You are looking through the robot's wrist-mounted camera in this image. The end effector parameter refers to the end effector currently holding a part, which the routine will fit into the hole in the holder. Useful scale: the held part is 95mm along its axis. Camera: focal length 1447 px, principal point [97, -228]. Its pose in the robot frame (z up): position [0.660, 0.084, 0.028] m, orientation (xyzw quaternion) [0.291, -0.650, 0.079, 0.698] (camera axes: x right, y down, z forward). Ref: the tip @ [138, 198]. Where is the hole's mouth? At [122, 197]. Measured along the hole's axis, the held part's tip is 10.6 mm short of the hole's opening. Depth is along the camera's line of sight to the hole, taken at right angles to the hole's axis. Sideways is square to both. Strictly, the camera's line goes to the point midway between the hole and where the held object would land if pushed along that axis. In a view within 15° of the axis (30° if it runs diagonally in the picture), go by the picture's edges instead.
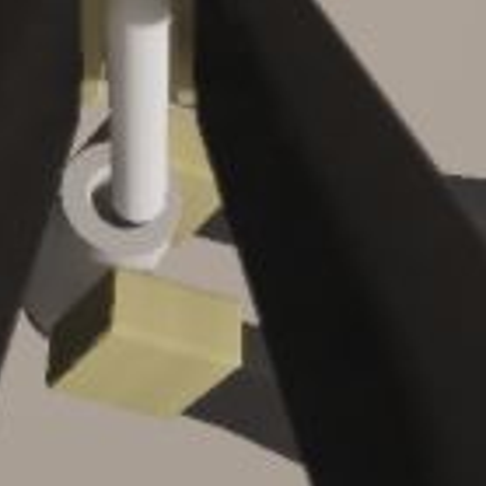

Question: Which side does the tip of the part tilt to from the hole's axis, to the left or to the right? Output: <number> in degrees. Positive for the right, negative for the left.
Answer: +15.1
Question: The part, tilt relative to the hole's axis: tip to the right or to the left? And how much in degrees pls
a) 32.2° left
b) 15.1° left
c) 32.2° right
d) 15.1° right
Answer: d
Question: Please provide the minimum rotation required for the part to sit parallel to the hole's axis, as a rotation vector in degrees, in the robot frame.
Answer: [-4, -14, 3]
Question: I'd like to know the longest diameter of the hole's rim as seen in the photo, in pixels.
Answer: 65 px
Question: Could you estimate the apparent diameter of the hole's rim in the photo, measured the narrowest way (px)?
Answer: 56 px
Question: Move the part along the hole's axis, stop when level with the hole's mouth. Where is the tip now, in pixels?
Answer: [118, 236]
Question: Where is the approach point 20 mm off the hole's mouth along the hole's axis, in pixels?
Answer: [159, 121]
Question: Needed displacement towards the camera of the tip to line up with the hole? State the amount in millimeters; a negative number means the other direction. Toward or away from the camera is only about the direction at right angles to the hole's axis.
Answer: -5.4
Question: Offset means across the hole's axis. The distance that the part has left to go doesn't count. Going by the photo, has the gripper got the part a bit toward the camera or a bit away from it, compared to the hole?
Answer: A bit toward the camera, 5.4 mm.
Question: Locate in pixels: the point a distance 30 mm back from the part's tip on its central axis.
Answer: [138, 46]
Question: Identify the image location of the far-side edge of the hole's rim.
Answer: [134, 172]
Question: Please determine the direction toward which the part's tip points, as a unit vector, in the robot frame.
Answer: [-0.92, 0.30, 0.24]
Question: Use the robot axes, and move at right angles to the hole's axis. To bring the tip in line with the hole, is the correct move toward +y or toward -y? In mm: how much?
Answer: -y, 5.5 mm
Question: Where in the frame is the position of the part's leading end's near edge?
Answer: [127, 219]
